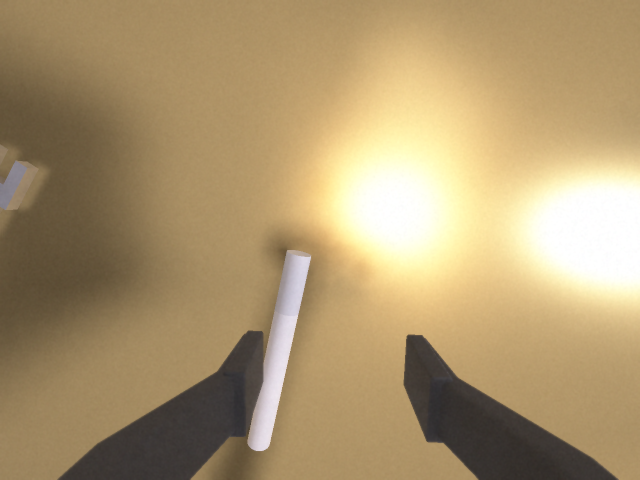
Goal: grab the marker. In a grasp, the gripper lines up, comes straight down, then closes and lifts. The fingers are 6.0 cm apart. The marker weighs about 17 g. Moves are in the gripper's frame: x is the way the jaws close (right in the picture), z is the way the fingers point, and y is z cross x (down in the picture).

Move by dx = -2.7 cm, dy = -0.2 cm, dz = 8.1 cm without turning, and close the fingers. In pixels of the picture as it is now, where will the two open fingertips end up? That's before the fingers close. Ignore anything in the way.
[246, 292] and [335, 294]

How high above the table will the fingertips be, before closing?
0.5 cm

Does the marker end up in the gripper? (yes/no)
yes

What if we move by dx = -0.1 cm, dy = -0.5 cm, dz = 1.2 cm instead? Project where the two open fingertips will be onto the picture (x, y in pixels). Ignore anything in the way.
[265, 333] and [395, 336]

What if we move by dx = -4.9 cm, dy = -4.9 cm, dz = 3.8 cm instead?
[183, 229] and [297, 231]
